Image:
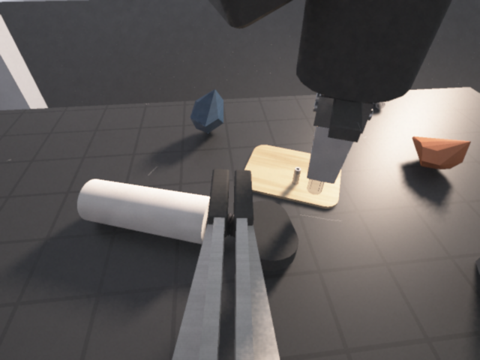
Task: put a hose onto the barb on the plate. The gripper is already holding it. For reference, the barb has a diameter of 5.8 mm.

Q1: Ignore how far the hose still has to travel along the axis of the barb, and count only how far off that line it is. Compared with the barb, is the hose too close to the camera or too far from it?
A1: Too close

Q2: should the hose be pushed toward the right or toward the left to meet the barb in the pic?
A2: toward the left
